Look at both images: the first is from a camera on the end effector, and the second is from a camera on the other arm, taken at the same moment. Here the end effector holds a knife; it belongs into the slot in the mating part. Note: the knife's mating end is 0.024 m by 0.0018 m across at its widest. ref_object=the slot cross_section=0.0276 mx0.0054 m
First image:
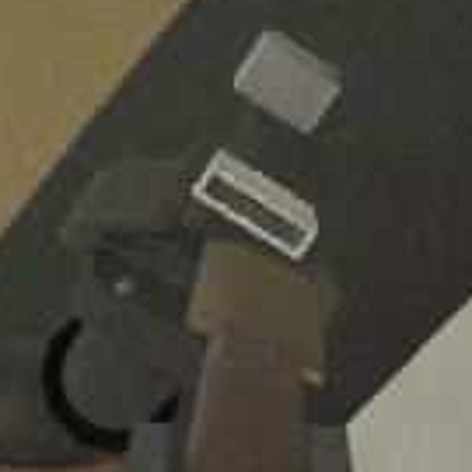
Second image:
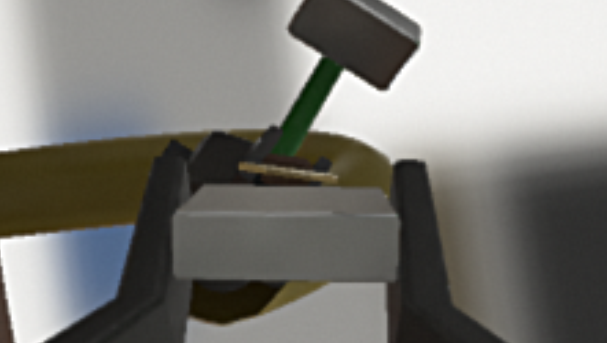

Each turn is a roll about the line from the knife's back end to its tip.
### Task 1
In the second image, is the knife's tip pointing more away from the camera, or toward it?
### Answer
Toward

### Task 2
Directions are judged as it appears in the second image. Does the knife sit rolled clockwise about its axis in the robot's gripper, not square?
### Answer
No
